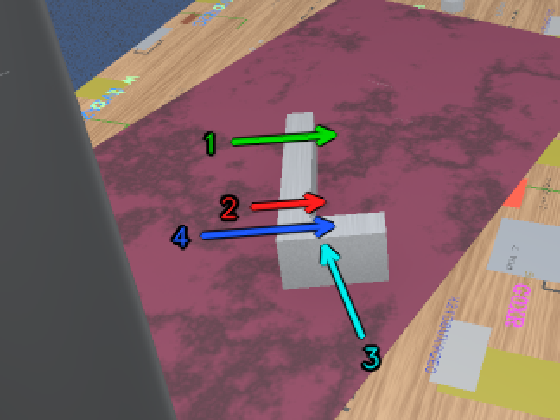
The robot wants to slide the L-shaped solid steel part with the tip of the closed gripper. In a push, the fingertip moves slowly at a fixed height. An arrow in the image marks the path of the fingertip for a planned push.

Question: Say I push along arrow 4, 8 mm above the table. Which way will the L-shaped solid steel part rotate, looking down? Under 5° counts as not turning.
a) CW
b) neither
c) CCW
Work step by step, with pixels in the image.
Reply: The push goes from (203, 235) to (330, 225).
In the image, it goes mostly right.
The center of mass is at (310, 204). Projected to the push's height, it's at (312, 216).
The push's line passes below the center of mass.
Pushing right, below the center of mass, turns it counterclockwise.
Answer: c
